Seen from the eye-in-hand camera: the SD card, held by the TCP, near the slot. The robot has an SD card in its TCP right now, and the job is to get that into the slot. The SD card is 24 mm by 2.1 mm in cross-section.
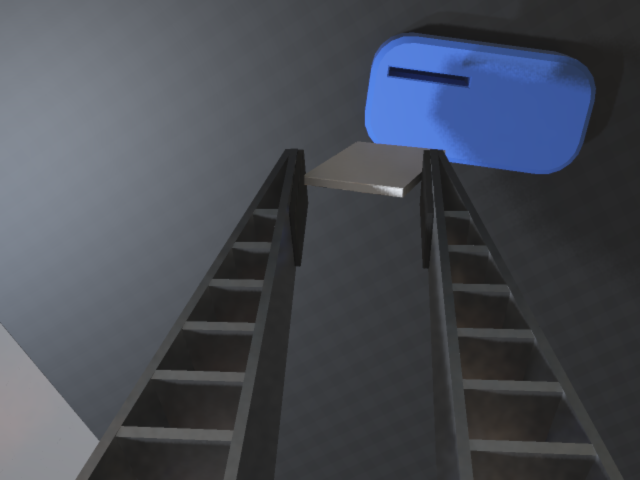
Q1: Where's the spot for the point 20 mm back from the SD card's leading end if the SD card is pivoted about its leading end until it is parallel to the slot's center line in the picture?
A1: [402, 169]
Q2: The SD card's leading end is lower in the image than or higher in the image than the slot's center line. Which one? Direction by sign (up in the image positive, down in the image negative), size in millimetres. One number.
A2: -13.0
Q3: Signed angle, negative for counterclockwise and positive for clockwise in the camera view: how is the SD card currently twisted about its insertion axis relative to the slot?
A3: -8°
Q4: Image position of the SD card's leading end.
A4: [400, 149]
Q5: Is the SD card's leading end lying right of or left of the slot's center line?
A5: Left
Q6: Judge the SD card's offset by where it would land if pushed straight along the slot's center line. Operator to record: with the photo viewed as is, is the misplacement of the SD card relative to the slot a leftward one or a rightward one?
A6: Leftward
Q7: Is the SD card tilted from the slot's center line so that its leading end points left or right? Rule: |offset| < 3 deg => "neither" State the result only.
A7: Right
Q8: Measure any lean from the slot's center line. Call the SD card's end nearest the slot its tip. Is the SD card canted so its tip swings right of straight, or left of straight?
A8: Right
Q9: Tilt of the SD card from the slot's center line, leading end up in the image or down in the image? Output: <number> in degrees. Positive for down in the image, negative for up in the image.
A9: -2
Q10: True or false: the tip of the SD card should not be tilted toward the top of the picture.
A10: True
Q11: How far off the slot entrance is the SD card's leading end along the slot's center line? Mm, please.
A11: Unclear when looking along the axis: probably 30 to 53 mm. A look from the side would help.
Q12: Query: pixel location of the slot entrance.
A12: [429, 76]
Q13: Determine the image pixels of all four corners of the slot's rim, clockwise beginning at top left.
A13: [389, 66], [470, 77], [468, 86], [388, 75]
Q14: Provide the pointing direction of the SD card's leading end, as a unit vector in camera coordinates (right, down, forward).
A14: [0.43, -0.36, 0.82]
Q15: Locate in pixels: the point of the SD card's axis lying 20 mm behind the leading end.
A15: [371, 171]
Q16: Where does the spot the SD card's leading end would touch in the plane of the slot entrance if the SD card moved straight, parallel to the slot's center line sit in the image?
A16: [397, 118]
